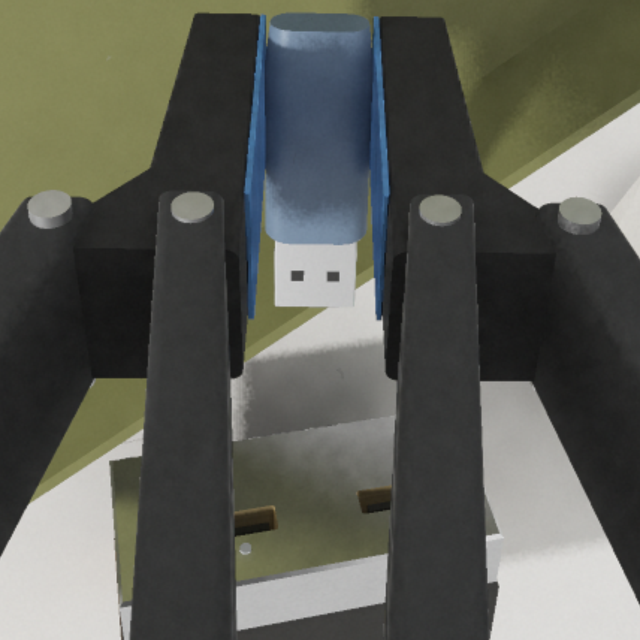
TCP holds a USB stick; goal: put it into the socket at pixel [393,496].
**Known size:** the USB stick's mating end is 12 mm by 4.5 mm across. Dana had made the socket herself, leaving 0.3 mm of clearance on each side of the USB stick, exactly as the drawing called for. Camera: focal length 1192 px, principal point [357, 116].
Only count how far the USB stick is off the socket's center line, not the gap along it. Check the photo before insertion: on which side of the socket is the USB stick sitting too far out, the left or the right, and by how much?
The left, 14.4 mm
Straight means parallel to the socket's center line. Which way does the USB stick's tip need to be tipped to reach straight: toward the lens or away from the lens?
Away from the lens, by 10°.
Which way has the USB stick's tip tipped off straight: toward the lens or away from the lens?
Toward the lens, by 10°.
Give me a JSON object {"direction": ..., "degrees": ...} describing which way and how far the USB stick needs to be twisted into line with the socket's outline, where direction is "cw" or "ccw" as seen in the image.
{"direction": "ccw", "degrees": 12}
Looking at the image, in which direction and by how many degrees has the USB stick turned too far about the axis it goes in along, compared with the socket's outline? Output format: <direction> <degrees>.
clockwise 12
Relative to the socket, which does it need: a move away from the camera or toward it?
away
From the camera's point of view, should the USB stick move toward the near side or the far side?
Toward the far side.
